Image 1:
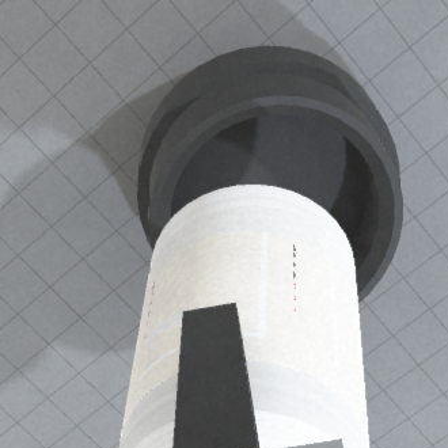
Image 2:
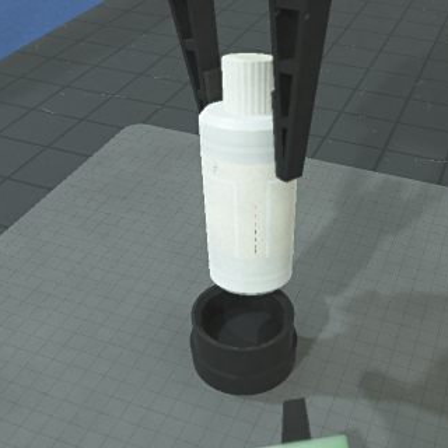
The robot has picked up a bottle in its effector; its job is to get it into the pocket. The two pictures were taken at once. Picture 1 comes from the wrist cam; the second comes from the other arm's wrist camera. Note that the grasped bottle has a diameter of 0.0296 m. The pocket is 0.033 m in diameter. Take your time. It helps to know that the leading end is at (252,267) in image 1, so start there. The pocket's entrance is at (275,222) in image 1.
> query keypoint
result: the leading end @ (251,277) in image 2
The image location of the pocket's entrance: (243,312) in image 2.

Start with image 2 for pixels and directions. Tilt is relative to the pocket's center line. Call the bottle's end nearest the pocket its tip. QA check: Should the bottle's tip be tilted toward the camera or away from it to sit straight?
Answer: The tip should be tilted 11° away from the camera.

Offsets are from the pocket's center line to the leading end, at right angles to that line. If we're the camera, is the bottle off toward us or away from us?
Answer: away from us

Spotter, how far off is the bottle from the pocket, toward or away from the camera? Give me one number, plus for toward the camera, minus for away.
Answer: -3.7 mm

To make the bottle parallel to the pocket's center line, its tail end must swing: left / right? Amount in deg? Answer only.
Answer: 0°

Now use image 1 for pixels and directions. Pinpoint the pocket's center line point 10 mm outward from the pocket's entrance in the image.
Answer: (281,246)

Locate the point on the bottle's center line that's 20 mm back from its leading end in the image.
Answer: (248,348)

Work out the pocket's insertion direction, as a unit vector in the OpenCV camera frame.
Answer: [0.00, -0.49, 0.87]

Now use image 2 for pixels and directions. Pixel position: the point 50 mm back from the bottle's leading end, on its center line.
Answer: (249,120)

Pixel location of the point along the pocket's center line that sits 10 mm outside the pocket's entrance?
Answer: (242,292)

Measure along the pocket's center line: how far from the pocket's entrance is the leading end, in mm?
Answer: 13.6 mm

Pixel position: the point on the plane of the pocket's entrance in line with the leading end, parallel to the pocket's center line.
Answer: (251,305)

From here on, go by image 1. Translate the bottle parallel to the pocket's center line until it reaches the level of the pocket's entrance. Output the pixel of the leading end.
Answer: (246,233)

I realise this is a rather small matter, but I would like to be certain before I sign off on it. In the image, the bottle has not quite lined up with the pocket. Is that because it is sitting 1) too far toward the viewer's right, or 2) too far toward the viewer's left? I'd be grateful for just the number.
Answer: 2

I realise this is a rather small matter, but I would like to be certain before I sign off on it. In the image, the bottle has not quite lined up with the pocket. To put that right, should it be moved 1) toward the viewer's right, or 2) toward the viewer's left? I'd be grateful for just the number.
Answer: 1
